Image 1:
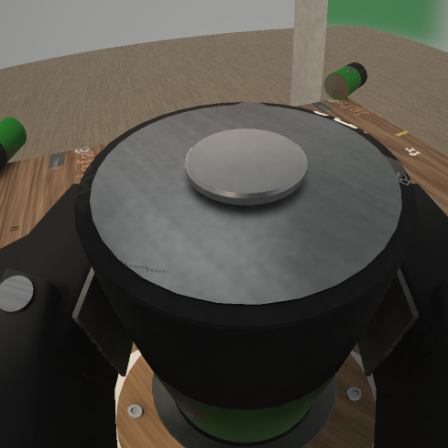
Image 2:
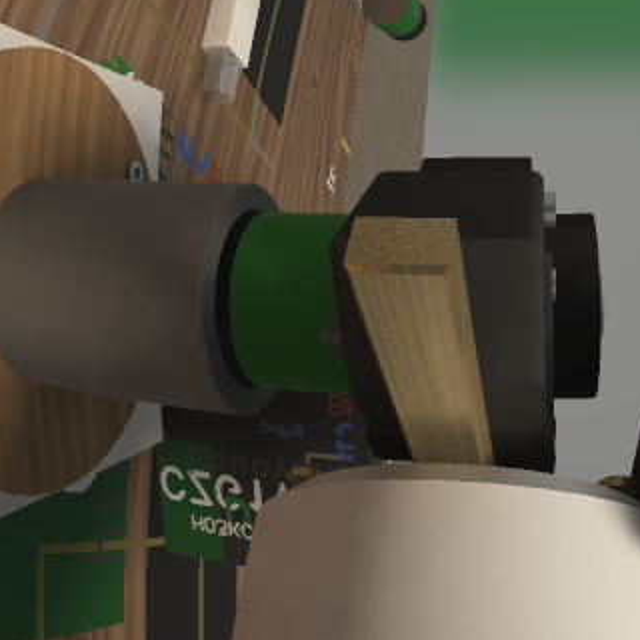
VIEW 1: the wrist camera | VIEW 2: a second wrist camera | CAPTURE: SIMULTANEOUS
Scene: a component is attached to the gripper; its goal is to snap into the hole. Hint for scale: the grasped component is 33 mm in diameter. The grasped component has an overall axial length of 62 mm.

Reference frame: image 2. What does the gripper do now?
It's lined up and straight, so push it straight in.
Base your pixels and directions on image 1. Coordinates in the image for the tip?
[245, 378]
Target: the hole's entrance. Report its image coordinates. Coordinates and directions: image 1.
[244, 381]
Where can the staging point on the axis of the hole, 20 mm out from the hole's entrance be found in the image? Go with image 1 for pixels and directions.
[244, 351]
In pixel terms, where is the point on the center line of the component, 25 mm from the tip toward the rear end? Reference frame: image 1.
[245, 336]
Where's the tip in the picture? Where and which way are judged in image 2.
[264, 299]
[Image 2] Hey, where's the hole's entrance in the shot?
[254, 299]
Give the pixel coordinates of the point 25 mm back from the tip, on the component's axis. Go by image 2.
[393, 305]
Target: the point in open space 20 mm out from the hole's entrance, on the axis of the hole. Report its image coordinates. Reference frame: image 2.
[355, 304]
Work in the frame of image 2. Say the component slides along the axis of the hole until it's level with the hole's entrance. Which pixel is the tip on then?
[255, 299]
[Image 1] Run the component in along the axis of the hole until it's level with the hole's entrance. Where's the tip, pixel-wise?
[245, 380]
